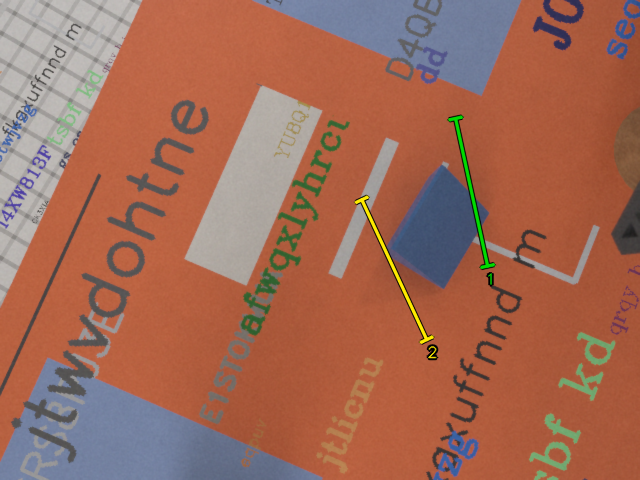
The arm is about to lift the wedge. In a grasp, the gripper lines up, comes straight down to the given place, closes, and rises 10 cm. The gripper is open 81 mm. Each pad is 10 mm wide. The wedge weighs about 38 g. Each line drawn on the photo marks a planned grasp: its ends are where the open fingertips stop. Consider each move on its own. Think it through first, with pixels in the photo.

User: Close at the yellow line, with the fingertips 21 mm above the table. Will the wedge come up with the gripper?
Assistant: Open fingertips: [361, 199] and [426, 339]
Way in: clear.
The fingers overlap it by 17 mm from their tips.
They meet a corner or a slope.
That's too steep for friction to hold.
Answer: No

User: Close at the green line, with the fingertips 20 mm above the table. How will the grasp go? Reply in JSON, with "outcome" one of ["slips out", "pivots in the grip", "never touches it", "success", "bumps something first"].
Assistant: Open fingertips: [455, 118] and [487, 266]
Way in: clear.
The fingers overlap it by 4 mm from their tips.
They meet a corner or a slope.
That's too steep for friction to hold.
Answer: {"outcome": "slips out"}
